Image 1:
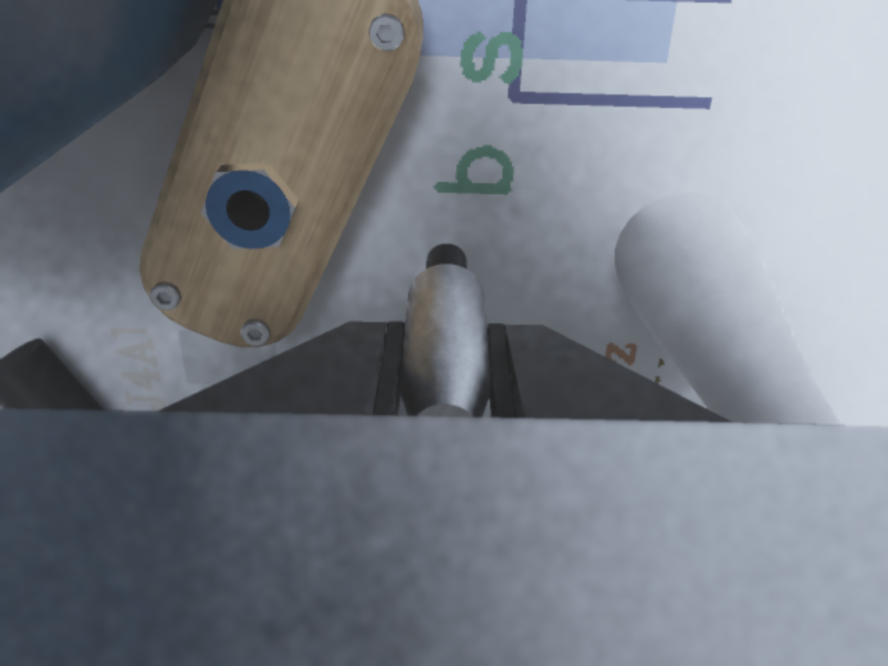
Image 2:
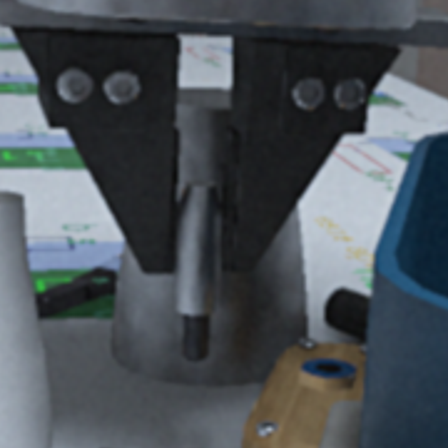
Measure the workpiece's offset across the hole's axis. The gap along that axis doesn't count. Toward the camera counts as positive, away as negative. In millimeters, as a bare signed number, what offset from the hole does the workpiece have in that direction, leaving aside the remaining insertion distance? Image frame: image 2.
1.5
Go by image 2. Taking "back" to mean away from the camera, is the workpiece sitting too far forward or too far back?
too far forward
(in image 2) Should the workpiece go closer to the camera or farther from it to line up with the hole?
Farther
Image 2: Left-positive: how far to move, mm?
-27.4 mm
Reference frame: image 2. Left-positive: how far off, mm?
27.4 mm
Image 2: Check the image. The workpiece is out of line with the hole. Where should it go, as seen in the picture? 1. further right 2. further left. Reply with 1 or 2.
1
